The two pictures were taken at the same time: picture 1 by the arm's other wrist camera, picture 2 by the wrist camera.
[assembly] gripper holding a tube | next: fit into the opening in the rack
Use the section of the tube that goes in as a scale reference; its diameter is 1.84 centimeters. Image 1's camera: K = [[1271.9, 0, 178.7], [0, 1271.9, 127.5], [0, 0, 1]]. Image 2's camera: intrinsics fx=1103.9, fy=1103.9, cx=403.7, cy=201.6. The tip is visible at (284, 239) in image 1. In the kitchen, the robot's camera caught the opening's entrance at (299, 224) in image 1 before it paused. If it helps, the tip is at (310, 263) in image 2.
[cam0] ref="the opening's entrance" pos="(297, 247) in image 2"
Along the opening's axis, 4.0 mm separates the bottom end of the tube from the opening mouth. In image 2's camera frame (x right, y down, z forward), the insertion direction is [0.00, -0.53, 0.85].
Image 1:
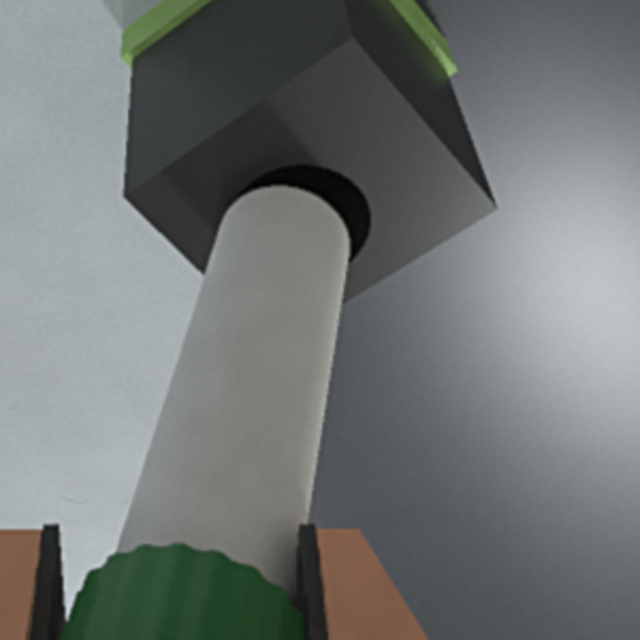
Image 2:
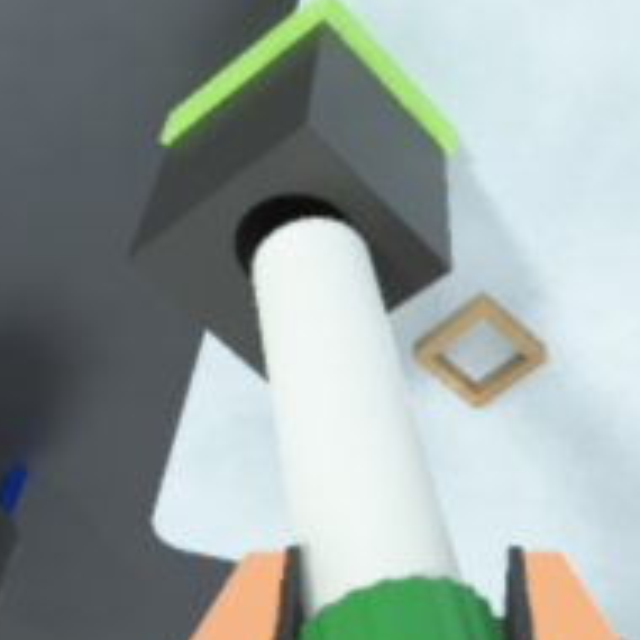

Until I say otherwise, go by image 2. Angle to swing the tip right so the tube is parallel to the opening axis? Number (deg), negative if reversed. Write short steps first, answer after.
Tip at (310, 263)
50 mm back along its center line: (364, 507)
If it were straight, that would be at (281, 499)
The difference has a component of 84.2 px right
At about 8.17 px/mm, that's 84.2 / 8.17 = 10.3 mm
Its back end leans asin(10.3 / 50) = 12° that way, so its tip points left
Answer: 12

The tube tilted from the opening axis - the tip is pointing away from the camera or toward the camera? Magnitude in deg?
toward, 1°

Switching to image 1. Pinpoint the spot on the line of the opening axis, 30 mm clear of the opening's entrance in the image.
(319, 365)

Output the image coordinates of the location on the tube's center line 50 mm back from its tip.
(224, 490)

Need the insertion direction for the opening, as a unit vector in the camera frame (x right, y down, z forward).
[0.00, -0.52, 0.85]

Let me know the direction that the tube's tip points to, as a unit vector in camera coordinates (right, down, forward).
[0.20, -0.47, 0.86]

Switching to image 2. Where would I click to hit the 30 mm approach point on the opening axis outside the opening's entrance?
(279, 368)

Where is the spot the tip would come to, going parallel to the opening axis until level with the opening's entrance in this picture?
(312, 248)

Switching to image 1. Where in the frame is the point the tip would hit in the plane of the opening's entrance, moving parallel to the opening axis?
(282, 222)
